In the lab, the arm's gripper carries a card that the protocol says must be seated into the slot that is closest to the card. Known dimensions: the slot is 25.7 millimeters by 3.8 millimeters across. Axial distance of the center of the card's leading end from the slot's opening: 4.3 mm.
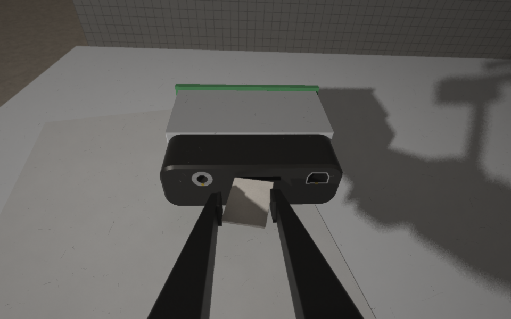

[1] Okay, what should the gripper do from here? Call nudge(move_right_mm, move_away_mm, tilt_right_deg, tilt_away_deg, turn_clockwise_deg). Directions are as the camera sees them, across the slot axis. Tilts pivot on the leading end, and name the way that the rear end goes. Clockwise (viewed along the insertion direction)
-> nudge(4.3, 3.2, 13, 0, 3)
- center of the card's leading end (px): (254, 180)
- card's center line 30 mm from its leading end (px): (243, 221)
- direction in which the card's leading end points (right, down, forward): [0.18, -0.68, 0.71]
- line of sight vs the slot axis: 46°
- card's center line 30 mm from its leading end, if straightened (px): (256, 221)
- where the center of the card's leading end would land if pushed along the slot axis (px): (253, 175)
